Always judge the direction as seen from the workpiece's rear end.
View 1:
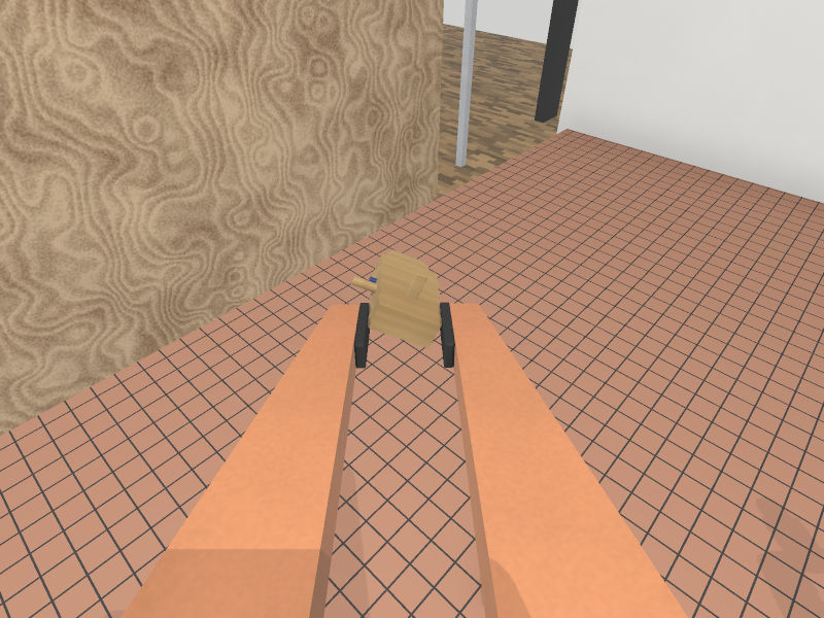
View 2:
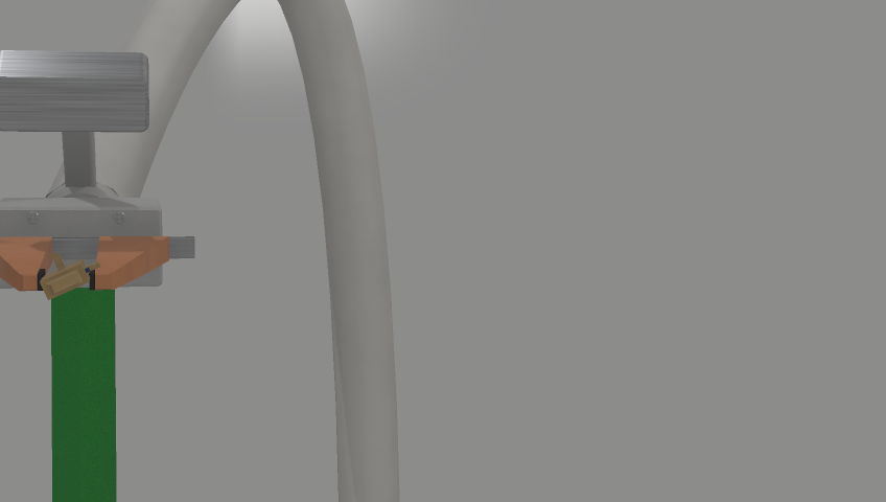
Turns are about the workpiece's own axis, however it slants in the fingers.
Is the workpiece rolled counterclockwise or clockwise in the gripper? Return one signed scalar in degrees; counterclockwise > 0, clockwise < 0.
-24
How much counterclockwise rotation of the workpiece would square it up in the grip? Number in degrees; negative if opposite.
+24
